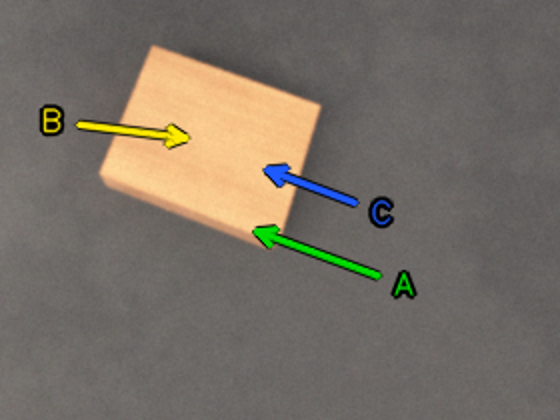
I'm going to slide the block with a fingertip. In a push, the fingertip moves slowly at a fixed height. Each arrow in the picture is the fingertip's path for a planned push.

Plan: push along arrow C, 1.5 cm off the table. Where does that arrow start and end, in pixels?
From (354, 202) to (268, 170)

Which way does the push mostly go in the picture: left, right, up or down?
left

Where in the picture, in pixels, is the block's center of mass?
(210, 146)

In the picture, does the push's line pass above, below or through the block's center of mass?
Through it

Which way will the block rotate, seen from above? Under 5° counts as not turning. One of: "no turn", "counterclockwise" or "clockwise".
no turn
